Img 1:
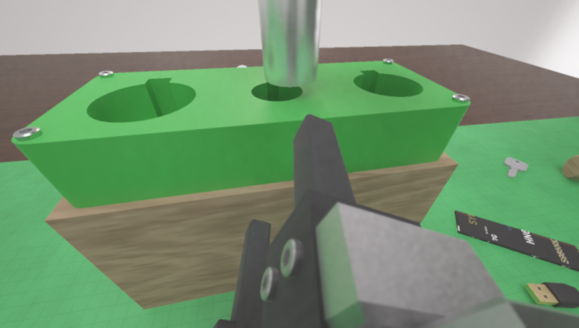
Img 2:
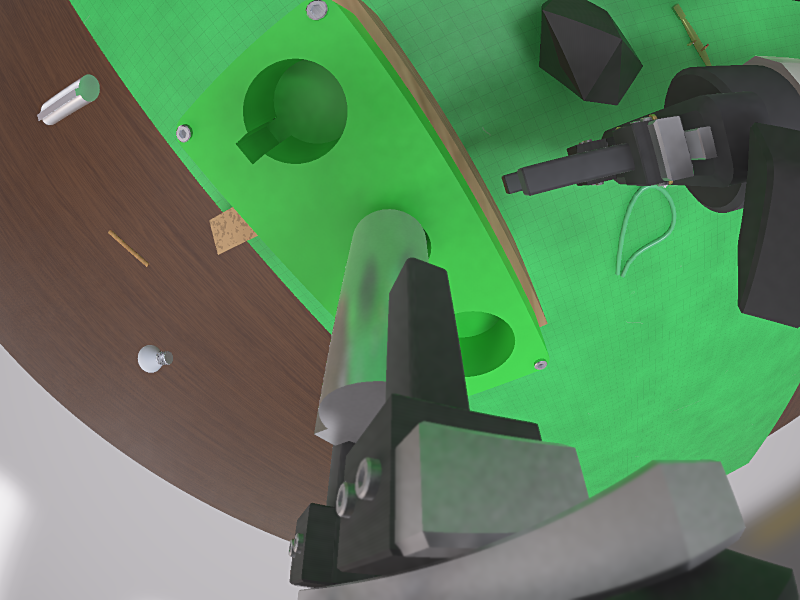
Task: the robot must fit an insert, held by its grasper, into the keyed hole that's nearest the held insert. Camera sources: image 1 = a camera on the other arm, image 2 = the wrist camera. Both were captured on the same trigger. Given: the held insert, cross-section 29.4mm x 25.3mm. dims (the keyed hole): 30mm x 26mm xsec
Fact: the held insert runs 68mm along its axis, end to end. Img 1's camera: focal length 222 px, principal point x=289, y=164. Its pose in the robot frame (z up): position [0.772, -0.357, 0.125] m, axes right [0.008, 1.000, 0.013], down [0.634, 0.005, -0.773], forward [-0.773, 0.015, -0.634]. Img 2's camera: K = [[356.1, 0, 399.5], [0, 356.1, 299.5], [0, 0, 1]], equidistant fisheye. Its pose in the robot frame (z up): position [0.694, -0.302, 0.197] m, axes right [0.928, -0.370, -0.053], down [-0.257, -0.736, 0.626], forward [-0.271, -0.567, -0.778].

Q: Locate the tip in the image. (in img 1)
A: x=290, y=76
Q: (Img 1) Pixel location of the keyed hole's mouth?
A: x=277, y=90
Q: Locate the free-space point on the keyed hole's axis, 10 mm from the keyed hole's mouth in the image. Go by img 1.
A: x=276, y=70
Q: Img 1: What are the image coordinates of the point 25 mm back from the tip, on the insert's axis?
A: x=290, y=14
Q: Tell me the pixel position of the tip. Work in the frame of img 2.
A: x=389, y=242
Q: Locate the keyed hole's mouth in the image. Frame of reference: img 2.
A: x=396, y=248
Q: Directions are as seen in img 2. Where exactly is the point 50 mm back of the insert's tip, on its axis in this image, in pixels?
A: x=384, y=351
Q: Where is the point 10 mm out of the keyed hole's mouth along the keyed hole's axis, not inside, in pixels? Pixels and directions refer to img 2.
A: x=394, y=262
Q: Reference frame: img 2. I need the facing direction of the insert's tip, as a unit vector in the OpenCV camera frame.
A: [0.00, -0.64, 0.77]
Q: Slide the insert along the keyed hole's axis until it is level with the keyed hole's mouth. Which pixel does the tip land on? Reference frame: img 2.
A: x=390, y=232
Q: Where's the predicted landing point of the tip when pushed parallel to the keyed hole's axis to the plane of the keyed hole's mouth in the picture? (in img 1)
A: x=290, y=91
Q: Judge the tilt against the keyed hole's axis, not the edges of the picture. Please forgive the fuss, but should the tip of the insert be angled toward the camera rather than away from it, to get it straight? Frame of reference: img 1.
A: Yes
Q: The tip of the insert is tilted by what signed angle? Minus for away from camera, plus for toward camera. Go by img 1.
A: -3°
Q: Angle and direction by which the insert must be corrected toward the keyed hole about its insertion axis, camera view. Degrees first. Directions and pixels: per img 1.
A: 5° clockwise
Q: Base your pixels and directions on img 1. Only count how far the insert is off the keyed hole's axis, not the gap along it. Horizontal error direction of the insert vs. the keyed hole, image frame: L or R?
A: R
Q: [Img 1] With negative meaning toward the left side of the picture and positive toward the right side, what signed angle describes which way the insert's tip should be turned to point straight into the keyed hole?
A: -2°
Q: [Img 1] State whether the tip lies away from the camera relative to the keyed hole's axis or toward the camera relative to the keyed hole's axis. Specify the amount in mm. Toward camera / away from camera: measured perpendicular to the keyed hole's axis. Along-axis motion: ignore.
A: Toward, 0.7 mm
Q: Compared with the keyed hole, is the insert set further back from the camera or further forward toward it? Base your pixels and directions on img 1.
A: Further forward
